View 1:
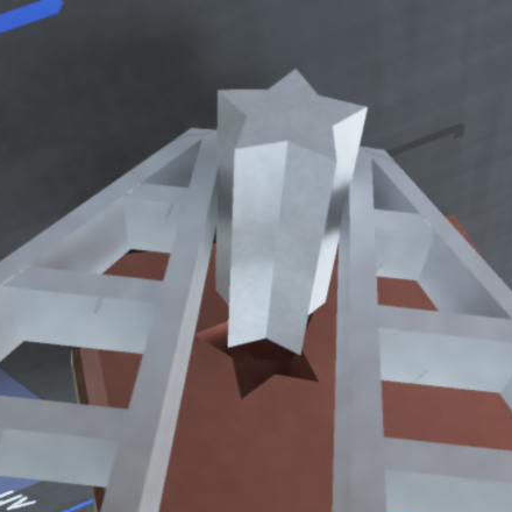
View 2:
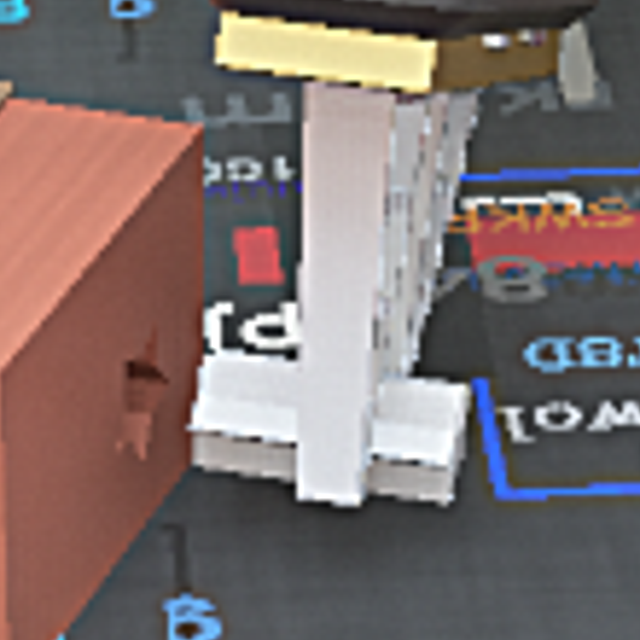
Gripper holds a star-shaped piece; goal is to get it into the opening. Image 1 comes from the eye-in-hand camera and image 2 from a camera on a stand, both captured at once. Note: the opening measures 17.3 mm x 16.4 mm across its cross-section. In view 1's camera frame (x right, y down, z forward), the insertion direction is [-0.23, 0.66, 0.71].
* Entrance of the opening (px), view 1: (262, 341)
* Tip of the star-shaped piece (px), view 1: (268, 310)
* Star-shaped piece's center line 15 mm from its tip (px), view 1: (278, 226)
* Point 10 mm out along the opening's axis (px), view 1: (280, 296)
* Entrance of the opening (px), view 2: (141, 396)
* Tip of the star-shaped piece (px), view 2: (203, 402)
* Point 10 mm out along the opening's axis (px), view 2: (223, 409)
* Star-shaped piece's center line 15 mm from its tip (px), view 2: (331, 421)
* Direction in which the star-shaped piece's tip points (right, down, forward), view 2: [-0.96, -0.17, 0.20]
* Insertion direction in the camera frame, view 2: [-0.92, -0.21, 0.34]
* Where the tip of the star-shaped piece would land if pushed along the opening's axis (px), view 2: (144, 393)
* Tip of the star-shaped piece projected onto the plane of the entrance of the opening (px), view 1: (256, 342)

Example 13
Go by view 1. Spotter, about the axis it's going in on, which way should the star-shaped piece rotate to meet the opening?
Counterclockwise

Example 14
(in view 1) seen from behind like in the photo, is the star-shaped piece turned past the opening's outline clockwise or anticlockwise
clockwise

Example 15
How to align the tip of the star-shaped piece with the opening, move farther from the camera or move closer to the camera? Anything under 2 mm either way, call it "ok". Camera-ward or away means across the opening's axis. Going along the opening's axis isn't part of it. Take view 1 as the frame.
ok

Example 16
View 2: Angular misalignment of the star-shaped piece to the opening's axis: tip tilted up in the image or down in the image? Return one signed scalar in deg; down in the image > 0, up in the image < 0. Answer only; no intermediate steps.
+1

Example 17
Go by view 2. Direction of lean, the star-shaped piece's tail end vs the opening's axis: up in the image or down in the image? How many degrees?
1 degree up

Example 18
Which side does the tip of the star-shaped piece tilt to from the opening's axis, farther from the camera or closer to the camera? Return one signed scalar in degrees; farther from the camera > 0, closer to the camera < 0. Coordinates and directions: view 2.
-9
